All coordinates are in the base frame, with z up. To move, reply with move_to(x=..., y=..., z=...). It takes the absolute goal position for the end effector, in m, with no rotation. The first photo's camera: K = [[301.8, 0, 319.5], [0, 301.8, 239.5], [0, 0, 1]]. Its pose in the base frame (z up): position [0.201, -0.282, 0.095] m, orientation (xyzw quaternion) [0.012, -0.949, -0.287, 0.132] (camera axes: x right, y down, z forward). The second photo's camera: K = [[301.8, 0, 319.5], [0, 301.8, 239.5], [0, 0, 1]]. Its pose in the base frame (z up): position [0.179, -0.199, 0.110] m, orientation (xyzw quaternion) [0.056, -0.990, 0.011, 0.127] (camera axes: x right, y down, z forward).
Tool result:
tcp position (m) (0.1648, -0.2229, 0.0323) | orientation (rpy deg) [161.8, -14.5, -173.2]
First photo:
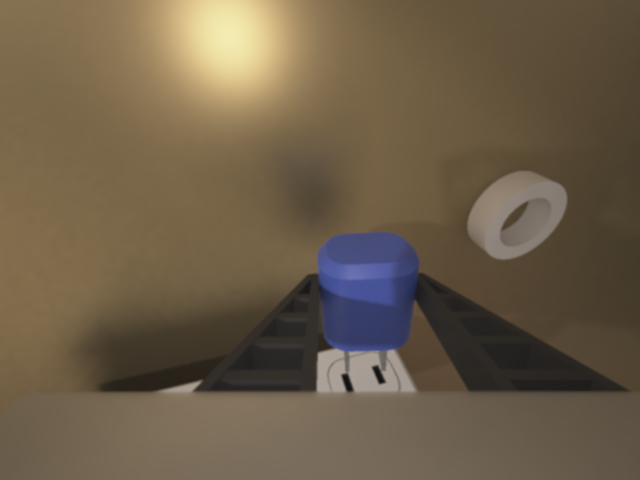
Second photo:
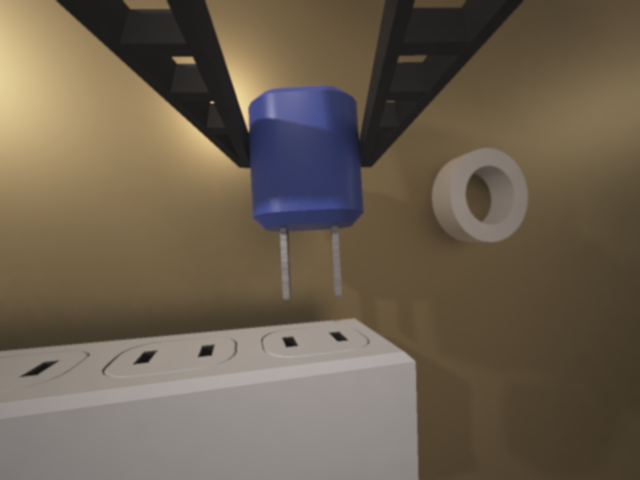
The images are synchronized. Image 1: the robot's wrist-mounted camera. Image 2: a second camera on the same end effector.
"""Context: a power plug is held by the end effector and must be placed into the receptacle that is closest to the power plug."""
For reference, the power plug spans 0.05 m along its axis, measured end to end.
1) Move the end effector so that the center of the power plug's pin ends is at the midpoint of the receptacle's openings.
move_to(x=0.1630, y=-0.2123, z=0.0315)
